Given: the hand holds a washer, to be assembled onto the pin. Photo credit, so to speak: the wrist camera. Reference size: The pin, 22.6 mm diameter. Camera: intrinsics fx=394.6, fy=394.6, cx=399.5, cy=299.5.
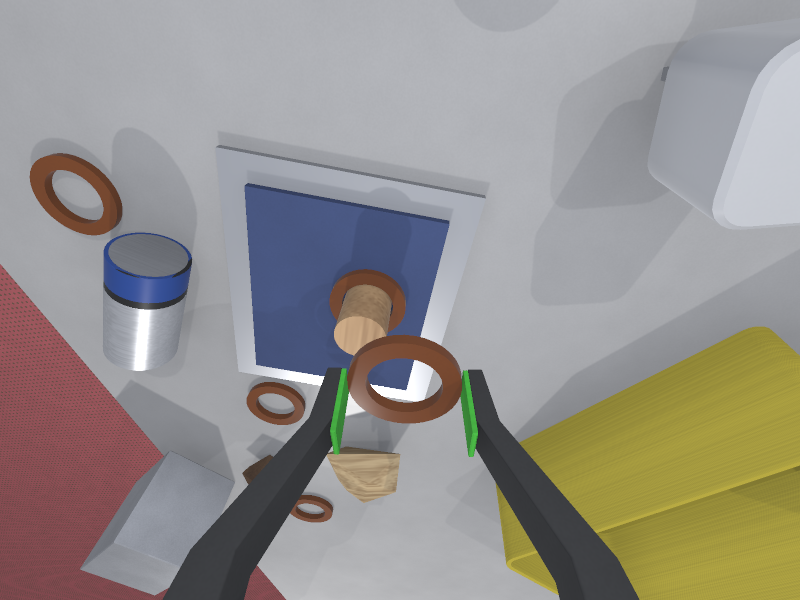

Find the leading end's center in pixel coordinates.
[404, 377]
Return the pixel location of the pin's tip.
[360, 337]
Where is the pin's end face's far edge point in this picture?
[357, 356]
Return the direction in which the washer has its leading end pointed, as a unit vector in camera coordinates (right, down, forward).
[0.07, -0.57, 0.82]
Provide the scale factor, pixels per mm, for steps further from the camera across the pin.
1.8
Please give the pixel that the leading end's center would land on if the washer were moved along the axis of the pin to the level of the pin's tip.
[410, 308]
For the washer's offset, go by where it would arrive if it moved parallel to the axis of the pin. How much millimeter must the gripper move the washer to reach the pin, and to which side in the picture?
18.7 mm to the left
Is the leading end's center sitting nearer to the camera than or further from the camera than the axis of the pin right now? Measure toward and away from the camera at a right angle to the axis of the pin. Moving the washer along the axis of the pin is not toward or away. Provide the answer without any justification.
nearer
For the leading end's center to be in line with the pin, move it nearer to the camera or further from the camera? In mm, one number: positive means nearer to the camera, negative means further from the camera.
-19.4
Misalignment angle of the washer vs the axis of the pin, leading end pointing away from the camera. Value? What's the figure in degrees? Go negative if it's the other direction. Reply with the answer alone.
0.0
